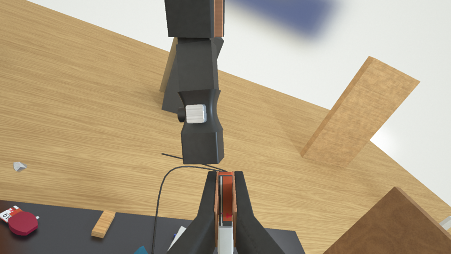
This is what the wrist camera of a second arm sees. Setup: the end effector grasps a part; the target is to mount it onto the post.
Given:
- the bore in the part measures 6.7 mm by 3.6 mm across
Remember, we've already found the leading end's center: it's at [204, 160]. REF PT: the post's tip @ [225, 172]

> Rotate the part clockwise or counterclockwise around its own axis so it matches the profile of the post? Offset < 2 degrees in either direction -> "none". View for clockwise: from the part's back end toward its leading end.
Counterclockwise
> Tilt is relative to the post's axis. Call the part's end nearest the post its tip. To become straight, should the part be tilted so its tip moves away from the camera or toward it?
It should be tilted so its tip moves away from the camera.
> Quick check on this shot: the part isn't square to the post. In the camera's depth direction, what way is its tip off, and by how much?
Toward the camera, 19.2°
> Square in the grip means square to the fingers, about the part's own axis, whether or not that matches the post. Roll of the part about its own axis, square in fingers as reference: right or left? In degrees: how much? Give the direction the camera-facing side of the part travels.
1.1 degrees right
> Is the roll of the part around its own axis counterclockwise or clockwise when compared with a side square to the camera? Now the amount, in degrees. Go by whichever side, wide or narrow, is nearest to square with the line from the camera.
17.8 degrees clockwise
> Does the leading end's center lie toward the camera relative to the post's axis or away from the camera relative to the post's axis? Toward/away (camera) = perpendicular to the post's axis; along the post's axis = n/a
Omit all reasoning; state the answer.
Away
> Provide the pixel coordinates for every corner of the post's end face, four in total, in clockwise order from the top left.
[219, 171], [231, 171], [231, 174], [219, 174]
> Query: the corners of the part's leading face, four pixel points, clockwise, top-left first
[182, 164], [192, 157], [224, 157], [218, 164]
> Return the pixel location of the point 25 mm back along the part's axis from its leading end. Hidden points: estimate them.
[200, 104]
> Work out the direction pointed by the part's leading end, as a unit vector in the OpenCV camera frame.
[0.06, 0.99, 0.08]
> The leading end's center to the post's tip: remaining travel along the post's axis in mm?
2.9 mm
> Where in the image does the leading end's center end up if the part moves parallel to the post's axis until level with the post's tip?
[204, 166]
